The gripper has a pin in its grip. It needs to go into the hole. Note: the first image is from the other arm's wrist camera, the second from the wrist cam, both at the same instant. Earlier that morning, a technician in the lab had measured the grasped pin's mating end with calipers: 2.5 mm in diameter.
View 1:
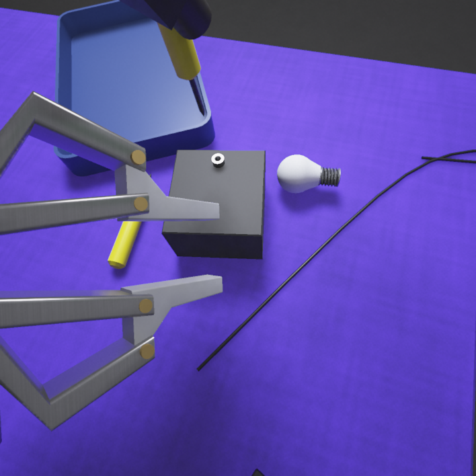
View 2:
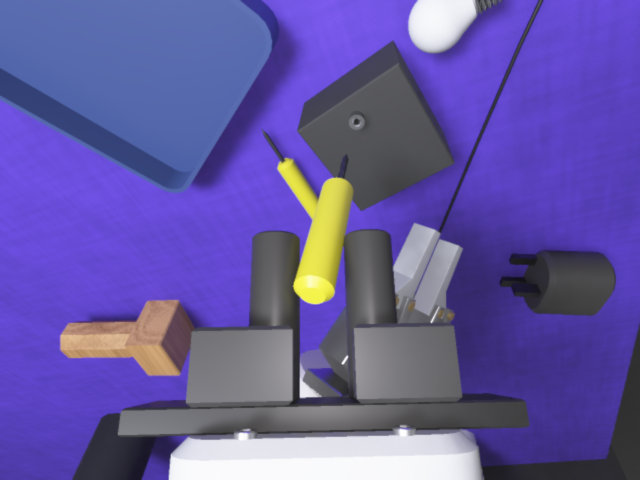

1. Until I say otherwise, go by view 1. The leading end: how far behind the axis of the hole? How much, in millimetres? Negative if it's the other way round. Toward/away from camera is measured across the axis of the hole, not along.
3
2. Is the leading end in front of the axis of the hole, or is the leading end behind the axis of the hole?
behind
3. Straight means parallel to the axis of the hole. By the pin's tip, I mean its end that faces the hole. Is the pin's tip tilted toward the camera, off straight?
Yes.
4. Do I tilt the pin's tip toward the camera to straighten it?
No.
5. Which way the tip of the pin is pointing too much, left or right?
It points too much to the right.
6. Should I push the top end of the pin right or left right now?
Right
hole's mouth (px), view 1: [217, 158]
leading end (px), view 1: [204, 116]
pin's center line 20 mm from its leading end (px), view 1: [191, 78]
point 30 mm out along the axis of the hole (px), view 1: [209, 116]
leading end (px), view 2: [346, 154]
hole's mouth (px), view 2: [356, 122]
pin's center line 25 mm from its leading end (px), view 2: [337, 193]
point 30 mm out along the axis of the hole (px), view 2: [356, 157]
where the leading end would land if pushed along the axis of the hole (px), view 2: [347, 121]
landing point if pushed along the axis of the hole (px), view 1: [212, 155]
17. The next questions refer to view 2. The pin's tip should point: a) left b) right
a
